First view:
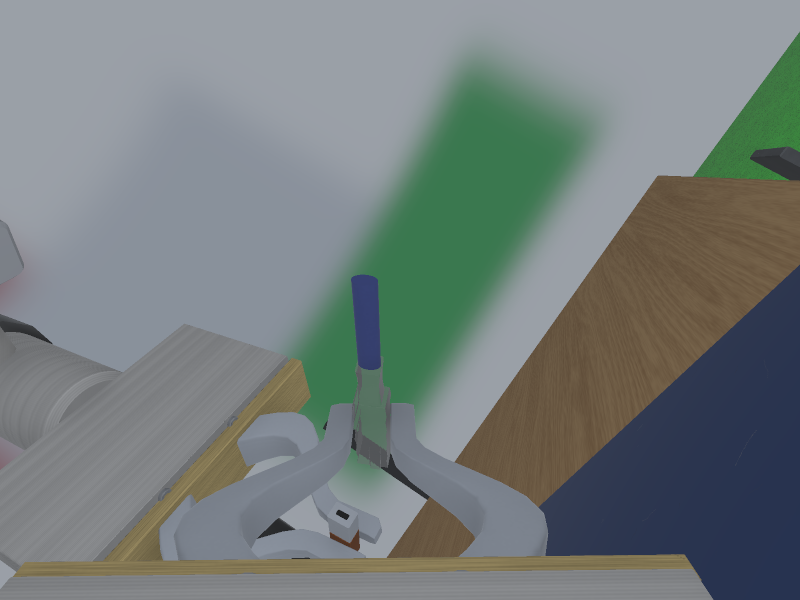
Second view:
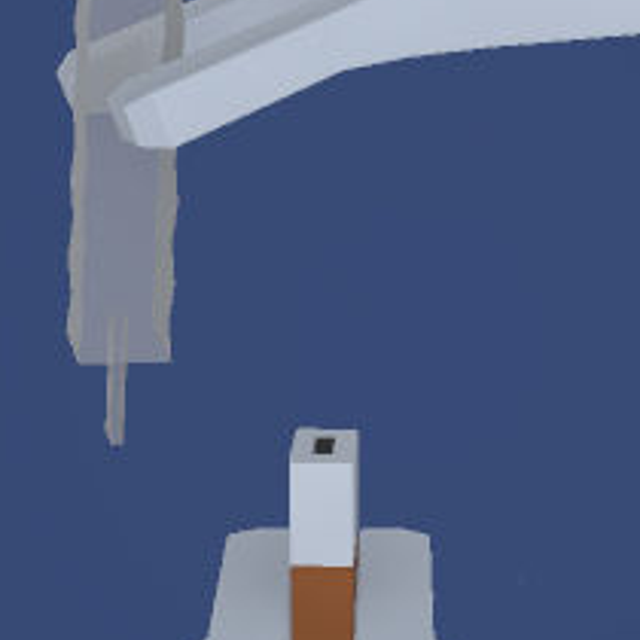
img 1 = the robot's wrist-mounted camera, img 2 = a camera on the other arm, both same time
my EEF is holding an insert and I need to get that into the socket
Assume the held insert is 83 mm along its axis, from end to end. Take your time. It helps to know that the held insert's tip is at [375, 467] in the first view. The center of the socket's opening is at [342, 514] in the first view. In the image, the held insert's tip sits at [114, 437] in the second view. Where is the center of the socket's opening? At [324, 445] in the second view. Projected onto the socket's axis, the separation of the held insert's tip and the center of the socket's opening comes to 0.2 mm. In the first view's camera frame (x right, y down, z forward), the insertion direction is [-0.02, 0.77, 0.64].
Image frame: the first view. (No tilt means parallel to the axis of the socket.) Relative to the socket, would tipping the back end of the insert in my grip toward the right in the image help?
Yes

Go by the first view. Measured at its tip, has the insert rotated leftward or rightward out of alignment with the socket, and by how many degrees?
Rightward, 2°

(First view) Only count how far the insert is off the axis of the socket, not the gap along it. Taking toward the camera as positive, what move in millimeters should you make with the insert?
15.2 mm

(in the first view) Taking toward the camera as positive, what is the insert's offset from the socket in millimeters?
-15.2 mm

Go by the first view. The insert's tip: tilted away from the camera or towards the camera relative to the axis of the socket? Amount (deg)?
Away, 3°

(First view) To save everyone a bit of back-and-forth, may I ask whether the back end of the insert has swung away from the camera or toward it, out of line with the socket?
Toward

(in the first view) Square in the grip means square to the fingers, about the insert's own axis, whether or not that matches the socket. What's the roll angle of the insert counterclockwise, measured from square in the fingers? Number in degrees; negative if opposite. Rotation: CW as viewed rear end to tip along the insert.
-9

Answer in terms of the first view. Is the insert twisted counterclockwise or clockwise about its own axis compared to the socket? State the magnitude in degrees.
Counterclockwise, 19°

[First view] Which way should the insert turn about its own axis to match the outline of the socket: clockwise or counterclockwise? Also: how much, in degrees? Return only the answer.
Clockwise, 19°

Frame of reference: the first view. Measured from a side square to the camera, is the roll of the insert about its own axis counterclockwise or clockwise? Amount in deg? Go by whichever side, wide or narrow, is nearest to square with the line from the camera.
Clockwise, 14°

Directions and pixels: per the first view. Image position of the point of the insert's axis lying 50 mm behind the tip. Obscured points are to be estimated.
[370, 373]

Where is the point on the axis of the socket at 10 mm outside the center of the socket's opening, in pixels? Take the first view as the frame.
[340, 497]

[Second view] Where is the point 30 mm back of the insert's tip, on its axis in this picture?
[125, 107]

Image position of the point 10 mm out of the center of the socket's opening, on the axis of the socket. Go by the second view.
[323, 338]

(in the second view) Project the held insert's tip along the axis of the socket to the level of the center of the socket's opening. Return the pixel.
[114, 439]

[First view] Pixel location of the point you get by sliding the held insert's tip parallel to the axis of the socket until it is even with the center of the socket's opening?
[375, 467]
